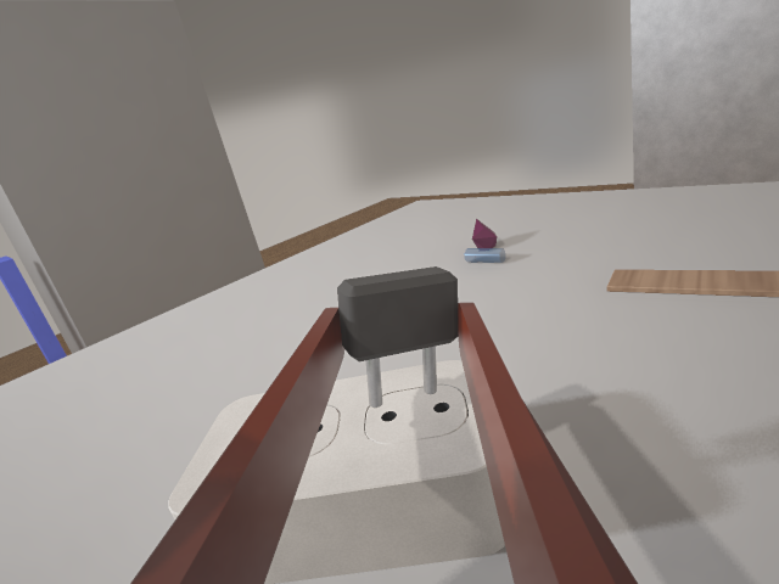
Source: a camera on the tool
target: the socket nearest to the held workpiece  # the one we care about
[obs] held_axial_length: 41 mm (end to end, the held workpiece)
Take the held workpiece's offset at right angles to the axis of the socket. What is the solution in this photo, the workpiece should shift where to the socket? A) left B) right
B
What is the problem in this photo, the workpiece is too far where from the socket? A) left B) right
A
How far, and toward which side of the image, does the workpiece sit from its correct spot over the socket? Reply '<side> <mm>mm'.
left 2.6mm
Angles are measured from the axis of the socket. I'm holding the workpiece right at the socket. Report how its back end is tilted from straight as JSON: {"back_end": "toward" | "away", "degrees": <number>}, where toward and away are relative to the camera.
{"back_end": "away", "degrees": 5}
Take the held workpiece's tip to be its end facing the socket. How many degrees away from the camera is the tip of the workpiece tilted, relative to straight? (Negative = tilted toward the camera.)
-5°
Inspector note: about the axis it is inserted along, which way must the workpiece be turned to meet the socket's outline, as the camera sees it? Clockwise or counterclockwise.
clockwise
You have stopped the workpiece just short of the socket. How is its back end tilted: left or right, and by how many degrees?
Right, 10°
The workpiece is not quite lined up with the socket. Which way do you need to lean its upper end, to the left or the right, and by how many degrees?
To the left, 10°
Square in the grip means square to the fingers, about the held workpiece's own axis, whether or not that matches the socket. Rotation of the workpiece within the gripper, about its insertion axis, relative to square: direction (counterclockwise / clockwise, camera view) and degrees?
counterclockwise, 24°
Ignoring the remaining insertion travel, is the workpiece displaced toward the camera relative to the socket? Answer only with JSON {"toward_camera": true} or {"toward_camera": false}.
{"toward_camera": true}
